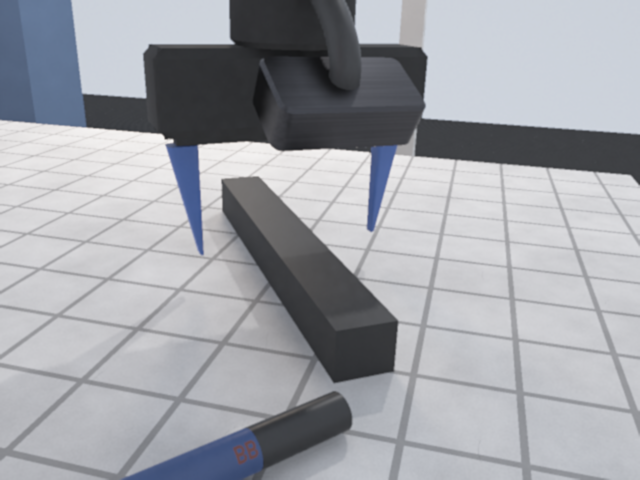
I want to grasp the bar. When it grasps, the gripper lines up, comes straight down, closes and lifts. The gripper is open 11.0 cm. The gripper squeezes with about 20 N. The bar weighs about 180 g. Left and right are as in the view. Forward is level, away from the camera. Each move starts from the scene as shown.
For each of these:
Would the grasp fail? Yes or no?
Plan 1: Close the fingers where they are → No
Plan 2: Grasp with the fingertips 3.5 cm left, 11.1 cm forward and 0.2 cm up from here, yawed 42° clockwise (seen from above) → Yes
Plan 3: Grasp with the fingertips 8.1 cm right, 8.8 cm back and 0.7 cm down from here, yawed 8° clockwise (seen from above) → Yes
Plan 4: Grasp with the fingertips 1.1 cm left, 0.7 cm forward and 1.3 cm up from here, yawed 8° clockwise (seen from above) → Yes
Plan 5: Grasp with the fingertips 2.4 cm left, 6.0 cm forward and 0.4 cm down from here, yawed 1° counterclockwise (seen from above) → No
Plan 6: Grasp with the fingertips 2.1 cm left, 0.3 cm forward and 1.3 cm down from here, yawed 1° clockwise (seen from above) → No
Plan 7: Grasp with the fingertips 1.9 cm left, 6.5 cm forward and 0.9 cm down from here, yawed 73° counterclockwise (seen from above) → Yes
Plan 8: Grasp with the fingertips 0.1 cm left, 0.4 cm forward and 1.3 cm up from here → Yes
